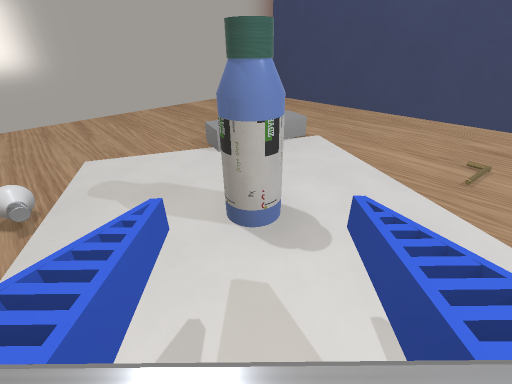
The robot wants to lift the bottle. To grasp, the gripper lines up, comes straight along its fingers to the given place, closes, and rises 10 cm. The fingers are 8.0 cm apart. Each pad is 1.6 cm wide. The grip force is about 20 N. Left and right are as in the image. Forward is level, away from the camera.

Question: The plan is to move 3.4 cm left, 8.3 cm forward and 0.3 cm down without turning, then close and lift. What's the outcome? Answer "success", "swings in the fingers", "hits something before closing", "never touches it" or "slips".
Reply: hits something before closing

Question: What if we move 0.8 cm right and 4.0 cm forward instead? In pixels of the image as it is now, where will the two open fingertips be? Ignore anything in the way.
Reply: (202, 174) and (342, 172)

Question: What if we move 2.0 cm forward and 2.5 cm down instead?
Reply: (185, 231) and (330, 230)

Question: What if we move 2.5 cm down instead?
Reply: (175, 257) and (340, 255)

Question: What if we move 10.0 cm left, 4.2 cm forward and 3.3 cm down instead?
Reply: (41, 221) and (165, 219)
